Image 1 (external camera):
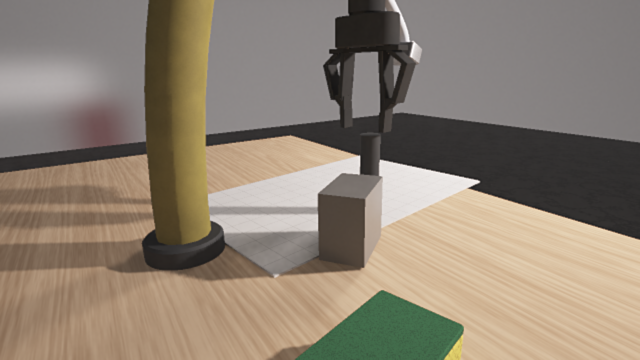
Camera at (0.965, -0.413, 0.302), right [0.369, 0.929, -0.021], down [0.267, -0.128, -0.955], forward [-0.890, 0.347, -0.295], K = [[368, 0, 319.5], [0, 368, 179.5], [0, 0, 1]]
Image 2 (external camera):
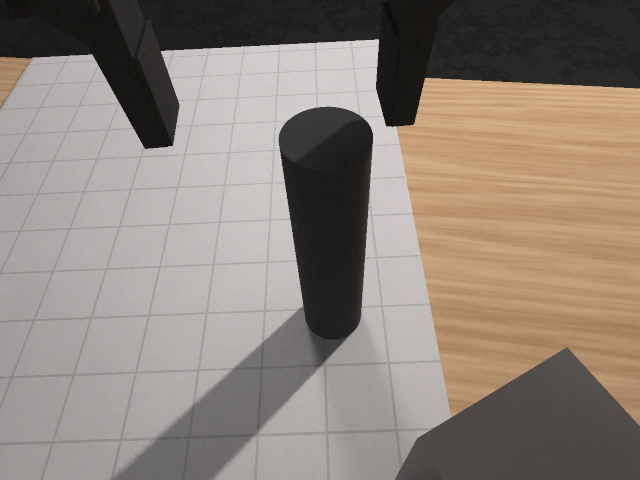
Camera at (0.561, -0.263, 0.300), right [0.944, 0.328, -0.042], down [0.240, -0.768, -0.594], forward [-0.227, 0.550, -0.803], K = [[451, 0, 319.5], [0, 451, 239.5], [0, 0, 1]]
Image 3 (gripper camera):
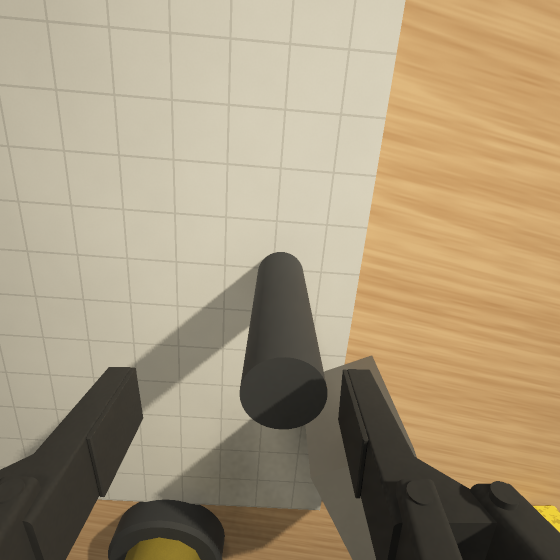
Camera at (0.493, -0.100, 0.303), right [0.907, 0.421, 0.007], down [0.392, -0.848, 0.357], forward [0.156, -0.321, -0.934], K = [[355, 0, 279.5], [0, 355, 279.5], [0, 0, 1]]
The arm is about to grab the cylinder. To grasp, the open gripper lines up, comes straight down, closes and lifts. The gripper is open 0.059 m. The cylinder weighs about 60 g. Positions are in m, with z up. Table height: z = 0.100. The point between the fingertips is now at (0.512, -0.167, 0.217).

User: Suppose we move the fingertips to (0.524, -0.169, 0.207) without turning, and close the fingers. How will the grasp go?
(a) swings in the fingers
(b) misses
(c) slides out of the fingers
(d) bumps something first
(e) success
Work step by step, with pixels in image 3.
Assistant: Open fingertips: (185, 389) and (364, 390)
Their height above the table: 0.107 m
Way in: clear.
The fingers overlap it by 0.005 m from their tips.
Width at the pads: 0.027 m
Once gripped, the pads press on it head-on.
Weight: about 60 g
Center of mass: (281, 315), 0.002 m horizontally from the middle of where it's gripped
The pads can hold that.
Answer: e
